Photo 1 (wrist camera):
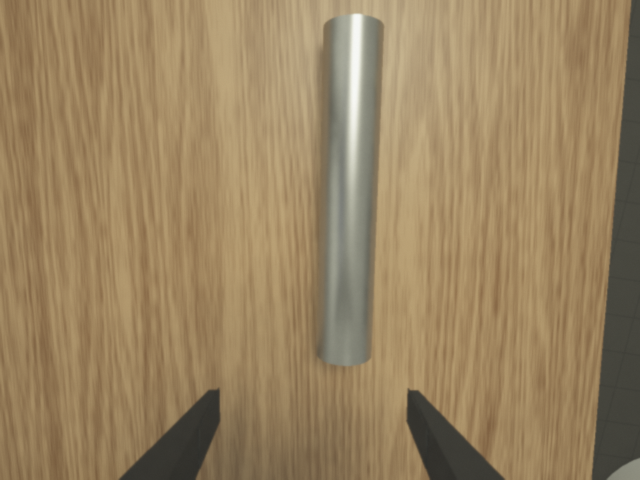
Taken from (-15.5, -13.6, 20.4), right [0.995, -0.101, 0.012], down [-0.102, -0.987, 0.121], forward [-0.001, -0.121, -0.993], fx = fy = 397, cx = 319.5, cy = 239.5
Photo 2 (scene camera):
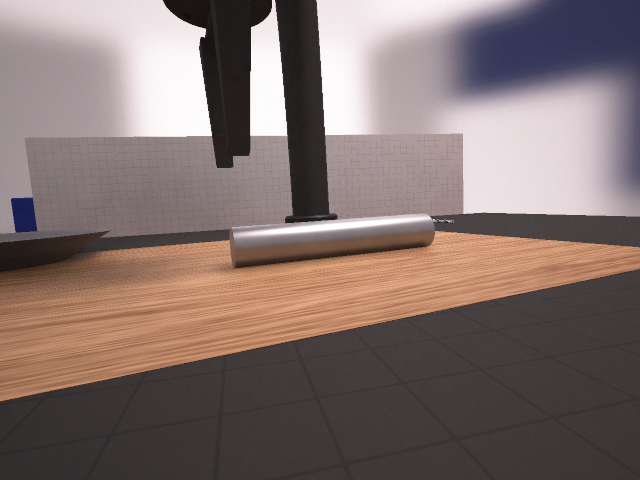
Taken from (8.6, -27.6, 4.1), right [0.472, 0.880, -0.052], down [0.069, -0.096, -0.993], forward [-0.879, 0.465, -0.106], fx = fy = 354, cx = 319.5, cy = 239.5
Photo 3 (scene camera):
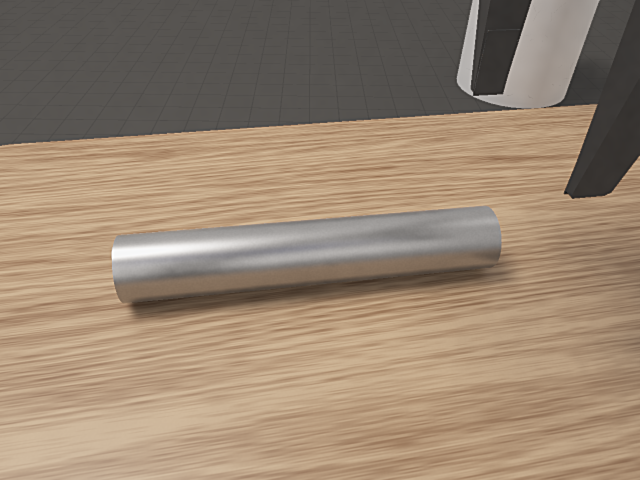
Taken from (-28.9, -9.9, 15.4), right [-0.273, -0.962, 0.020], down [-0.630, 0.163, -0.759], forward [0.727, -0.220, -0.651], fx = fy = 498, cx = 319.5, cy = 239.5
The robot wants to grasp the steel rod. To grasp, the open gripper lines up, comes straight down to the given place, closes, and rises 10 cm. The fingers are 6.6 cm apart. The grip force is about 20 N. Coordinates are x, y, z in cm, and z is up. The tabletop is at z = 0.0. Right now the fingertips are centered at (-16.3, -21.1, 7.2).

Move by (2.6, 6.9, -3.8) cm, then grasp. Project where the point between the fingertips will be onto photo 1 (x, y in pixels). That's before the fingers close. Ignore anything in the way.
(358, 200)

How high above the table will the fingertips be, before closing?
3.3 cm

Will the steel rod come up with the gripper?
No.

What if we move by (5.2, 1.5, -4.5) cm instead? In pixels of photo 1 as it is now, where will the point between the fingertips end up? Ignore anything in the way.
(422, 310)

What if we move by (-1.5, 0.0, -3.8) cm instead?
(280, 362)
